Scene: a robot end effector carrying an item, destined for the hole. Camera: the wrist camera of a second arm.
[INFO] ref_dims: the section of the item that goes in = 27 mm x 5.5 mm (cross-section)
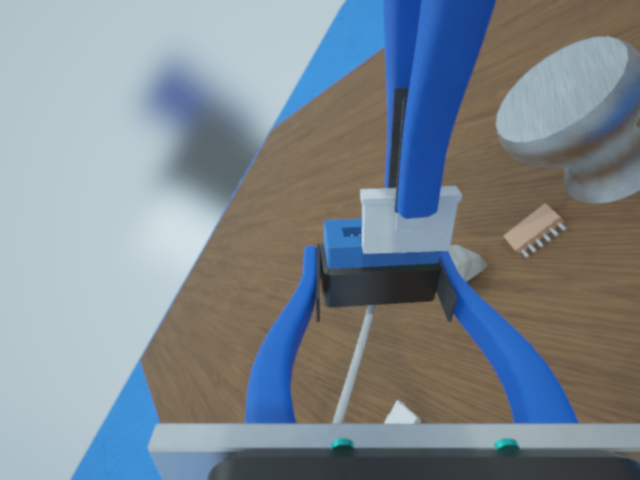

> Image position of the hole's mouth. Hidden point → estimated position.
[381, 230]

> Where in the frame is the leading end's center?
[404, 247]

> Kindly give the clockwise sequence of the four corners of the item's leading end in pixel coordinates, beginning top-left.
[361, 244], [444, 241], [448, 251], [363, 254]

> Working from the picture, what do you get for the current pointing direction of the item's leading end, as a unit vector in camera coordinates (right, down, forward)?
[0.04, 0.83, 0.56]

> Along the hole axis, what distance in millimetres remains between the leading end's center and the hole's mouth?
1.8 mm

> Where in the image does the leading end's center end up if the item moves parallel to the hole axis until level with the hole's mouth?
[403, 252]

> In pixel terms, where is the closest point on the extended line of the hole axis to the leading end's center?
[381, 225]

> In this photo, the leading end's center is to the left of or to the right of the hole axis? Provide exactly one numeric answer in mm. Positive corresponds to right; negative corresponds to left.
8.4

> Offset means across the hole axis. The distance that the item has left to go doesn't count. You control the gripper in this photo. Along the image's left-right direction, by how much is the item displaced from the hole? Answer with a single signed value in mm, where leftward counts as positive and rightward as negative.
-8.4 mm

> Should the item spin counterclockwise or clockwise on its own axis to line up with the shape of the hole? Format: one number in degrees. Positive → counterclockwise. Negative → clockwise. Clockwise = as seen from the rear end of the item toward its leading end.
5

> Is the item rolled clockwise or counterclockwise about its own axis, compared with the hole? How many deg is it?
clockwise, 5°

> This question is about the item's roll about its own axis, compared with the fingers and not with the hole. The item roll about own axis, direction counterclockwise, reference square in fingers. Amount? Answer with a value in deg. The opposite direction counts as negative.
-5

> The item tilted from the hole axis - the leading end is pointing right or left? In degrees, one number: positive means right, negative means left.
2

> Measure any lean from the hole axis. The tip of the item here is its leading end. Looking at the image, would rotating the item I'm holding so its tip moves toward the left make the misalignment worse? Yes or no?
No

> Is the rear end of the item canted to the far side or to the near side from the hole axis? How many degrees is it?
near side, 1°

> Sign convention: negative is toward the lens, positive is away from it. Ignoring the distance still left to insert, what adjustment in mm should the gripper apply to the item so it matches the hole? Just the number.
11.7

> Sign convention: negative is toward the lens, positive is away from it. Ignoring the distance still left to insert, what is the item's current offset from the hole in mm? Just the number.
-11.7
